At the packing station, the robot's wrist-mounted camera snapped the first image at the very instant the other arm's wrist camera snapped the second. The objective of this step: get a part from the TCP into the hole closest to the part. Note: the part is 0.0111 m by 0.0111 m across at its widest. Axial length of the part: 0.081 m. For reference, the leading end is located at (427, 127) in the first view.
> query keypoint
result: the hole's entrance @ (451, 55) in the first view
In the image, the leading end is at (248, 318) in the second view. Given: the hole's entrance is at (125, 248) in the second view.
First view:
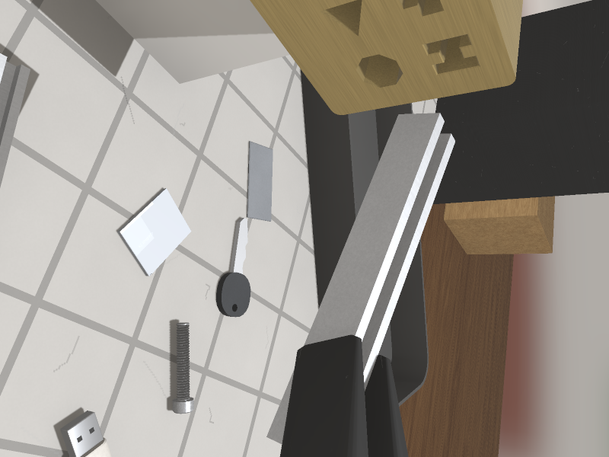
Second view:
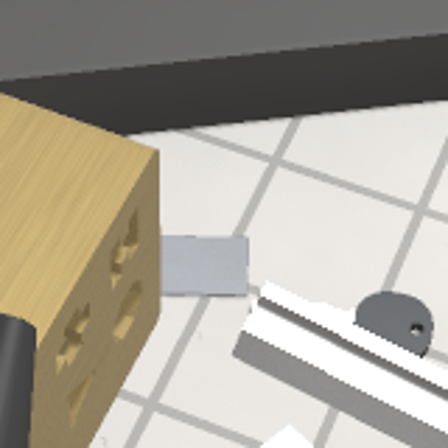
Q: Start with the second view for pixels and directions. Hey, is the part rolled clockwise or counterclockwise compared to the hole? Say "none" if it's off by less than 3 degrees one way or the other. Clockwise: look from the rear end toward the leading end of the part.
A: none
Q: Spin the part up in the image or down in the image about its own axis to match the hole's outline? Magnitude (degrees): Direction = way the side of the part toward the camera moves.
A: 1.8 degrees up
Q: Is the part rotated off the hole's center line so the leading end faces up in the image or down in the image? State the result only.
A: Up
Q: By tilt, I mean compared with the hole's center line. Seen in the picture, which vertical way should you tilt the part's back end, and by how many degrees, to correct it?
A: Up, 6.0°
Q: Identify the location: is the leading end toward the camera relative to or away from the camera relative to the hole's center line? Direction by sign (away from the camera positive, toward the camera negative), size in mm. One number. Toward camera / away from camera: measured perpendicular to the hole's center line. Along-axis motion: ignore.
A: -0.6
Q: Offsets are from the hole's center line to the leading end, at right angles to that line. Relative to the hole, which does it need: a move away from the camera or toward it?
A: away
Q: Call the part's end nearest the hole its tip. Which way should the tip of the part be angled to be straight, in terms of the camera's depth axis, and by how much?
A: Away from the camera, 8.6°
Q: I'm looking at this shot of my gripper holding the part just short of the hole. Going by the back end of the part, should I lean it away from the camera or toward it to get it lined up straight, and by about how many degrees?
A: Toward the camera, 8.6°
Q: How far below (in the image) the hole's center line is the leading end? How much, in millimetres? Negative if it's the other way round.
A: 4.2
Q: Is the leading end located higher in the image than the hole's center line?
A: No
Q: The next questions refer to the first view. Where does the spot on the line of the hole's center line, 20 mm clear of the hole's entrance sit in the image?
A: (442, 114)
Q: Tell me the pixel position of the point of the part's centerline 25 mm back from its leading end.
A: (393, 214)
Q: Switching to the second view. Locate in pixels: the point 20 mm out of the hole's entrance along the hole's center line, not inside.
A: (223, 284)
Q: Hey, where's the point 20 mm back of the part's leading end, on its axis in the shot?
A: (347, 368)
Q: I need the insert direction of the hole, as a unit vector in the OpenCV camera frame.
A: [-0.91, -0.34, 0.24]
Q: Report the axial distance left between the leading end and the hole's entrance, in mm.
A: 26.9
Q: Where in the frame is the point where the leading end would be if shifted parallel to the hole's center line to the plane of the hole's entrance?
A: (116, 268)
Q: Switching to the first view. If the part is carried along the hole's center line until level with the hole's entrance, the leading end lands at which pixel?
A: (440, 47)
